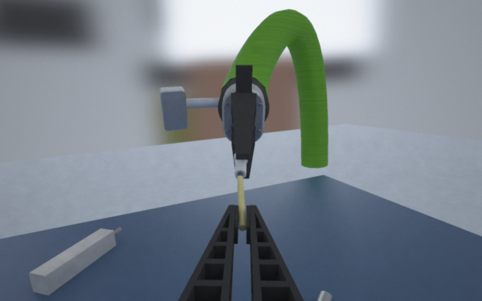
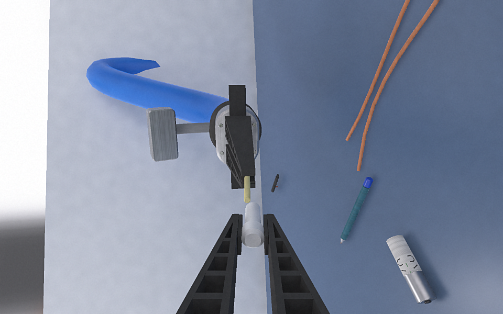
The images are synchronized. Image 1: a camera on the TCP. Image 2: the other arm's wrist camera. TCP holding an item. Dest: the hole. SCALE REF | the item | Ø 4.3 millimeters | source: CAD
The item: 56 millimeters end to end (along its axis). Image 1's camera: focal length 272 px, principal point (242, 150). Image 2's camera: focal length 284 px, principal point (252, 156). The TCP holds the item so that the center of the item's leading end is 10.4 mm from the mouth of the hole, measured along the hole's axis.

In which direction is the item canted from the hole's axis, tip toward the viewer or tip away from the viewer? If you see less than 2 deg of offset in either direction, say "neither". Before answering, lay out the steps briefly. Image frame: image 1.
Tip at (240, 177)
50 mm back along its center line: (242, 222)
If it were straight, that would be at (238, 223)
The difference has a component of 1.4 px toward the viewer
At about 1.37 px/mm, that's 1.4 / 1.37 = 1.0 mm
Its back end leans asin(1.0 / 50) = 1° that way, so its tip points away from the viewer
Final answer: neither

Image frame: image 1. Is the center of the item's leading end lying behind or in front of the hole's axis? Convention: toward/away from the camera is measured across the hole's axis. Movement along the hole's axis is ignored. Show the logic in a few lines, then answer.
Image 1: tip at (240, 177), hole at (240, 174)
Image 2: tip at (247, 200), hole at (252, 208)
Let g be the gap along the axis, d the offset away from image 1's camera, and s the offset to the right in image 1
s ≈ -0.2 mm
In image 1 it looks 2.2 mm out along the axis: 0.51 g + 0.86 d = 2.2
In image 2 it looks -3.7 mm across the axis (right is positive): 1.0 d + 0.02 s = -3.7
Solving: g = 10.5 mm, d = -3.7 mm
Final answer: in front

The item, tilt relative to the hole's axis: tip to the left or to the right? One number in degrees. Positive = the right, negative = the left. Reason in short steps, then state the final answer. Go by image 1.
Tip at (240, 177)
50 mm back along its center line: (242, 222)
If it were straight, that would be at (238, 223)
The difference has a component of 3.7 px to the right
At about 1.75 px/mm, that's 3.7 / 1.75 = 2.1 mm
Its back end leans asin(2.1 / 50) = 2° that way, so its tip points to the left
Final answer: -2
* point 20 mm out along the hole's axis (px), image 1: (239, 189)
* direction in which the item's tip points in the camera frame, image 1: [-0.03, -0.42, 0.91]
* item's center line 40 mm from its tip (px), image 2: (247, 178)
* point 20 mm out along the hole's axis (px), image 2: (252, 194)
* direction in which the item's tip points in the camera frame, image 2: [0.02, 0.28, -0.96]
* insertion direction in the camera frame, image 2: [0.00, 0.32, -0.95]
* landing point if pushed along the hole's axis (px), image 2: (247, 208)
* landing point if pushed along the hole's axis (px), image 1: (240, 170)
